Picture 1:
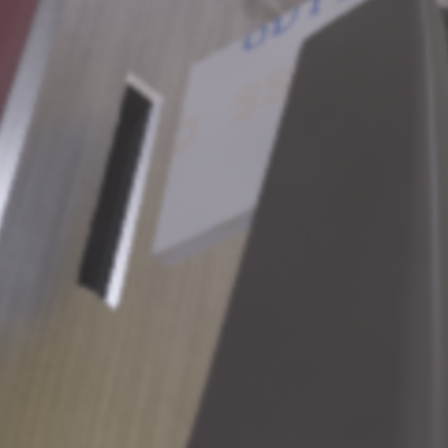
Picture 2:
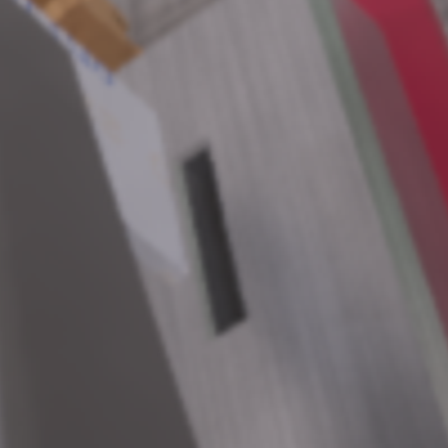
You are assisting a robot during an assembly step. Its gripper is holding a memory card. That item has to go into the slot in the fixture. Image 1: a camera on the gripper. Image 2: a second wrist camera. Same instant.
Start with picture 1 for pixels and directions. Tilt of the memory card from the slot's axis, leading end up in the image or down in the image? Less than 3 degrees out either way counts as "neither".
neither
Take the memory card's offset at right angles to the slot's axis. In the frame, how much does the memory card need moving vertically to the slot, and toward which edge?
0.7 mm, toward the top edge
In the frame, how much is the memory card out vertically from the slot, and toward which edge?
0.7 mm, toward the bottom edge
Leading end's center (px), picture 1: (178, 162)
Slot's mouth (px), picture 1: (122, 183)
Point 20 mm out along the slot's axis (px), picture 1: (265, 110)
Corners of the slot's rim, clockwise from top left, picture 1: (131, 79), (157, 98), (111, 299), (81, 280)
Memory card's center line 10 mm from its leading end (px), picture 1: (252, 124)
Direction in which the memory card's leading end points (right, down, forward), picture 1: [-0.77, 0.38, 0.51]
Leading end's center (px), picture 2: (164, 196)
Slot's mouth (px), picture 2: (208, 233)
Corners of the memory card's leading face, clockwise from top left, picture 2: (142, 124), (157, 114), (189, 275), (172, 286)
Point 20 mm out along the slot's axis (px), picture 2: (88, 131)
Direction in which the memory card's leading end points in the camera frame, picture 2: [0.67, 0.59, 0.45]
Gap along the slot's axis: 0.81 cm
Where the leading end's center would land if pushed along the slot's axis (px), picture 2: (211, 236)
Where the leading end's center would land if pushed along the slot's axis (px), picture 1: (123, 190)
